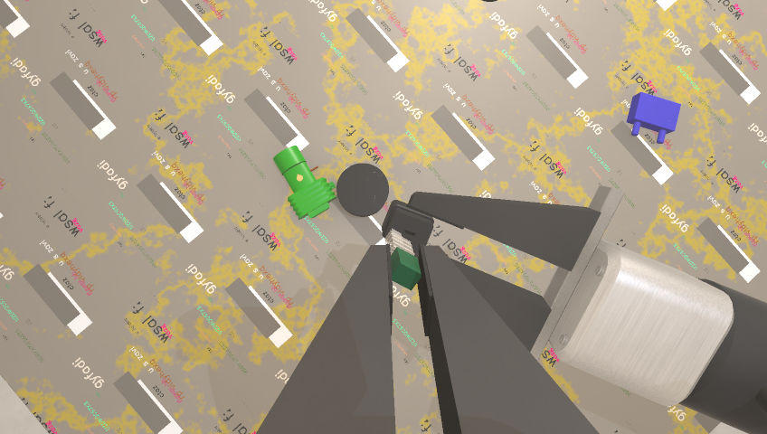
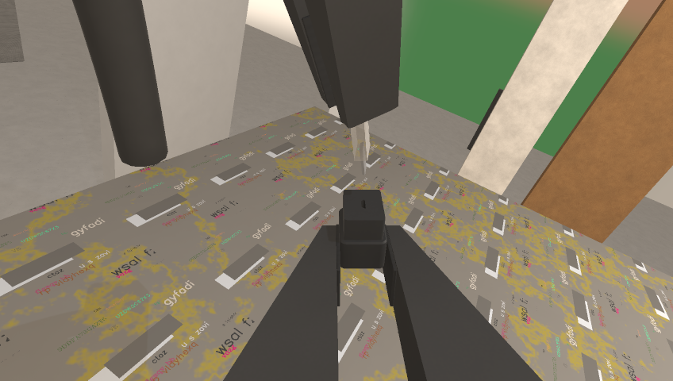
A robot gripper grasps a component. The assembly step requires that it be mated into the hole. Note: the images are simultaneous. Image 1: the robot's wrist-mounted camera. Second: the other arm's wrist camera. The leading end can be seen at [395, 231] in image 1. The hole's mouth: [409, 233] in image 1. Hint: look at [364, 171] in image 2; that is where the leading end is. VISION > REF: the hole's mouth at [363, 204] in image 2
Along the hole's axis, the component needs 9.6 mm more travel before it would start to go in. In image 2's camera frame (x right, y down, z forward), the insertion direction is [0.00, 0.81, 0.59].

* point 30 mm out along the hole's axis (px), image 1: [415, 252]
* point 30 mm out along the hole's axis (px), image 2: [367, 130]
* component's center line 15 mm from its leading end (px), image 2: [360, 137]
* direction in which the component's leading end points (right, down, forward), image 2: [0.13, 0.73, 0.67]
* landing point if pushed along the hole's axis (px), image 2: [362, 192]
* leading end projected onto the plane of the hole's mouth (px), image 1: [394, 226]
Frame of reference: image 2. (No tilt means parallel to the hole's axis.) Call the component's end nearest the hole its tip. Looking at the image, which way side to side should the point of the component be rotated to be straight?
Left
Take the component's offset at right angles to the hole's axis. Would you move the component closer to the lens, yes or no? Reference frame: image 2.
Yes
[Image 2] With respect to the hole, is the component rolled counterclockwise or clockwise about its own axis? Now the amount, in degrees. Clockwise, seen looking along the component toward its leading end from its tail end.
clockwise, 10°
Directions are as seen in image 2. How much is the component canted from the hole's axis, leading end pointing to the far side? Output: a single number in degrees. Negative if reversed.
+7
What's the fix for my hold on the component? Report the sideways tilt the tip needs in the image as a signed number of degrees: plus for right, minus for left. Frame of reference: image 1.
3°
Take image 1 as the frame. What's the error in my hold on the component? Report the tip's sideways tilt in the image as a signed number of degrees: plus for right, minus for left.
-3°
